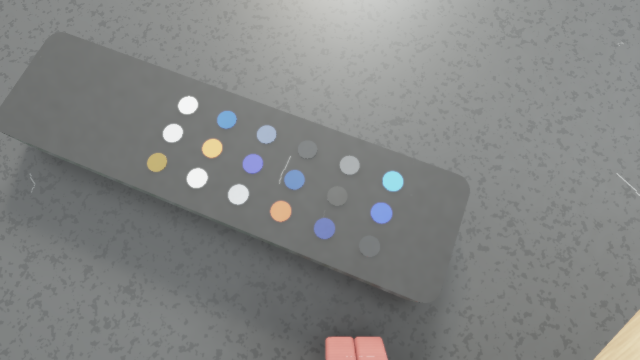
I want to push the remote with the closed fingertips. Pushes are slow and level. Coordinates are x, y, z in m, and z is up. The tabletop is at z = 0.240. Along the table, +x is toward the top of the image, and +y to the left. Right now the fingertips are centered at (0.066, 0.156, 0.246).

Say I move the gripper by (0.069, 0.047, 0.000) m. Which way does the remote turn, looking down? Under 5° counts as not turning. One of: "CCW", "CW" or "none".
CCW

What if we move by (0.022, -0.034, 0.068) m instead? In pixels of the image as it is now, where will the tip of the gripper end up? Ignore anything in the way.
(570, 284)

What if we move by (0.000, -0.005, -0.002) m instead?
(367, 351)
